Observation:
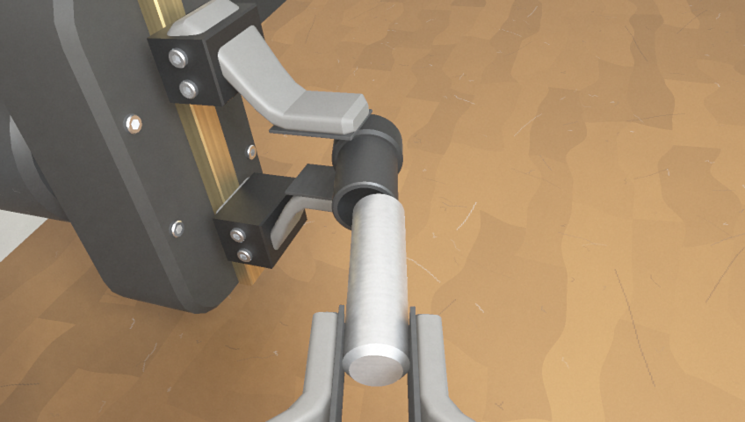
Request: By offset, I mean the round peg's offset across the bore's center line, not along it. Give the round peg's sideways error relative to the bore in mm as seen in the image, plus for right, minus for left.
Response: +3.2 mm
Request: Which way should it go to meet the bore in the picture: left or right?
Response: Left
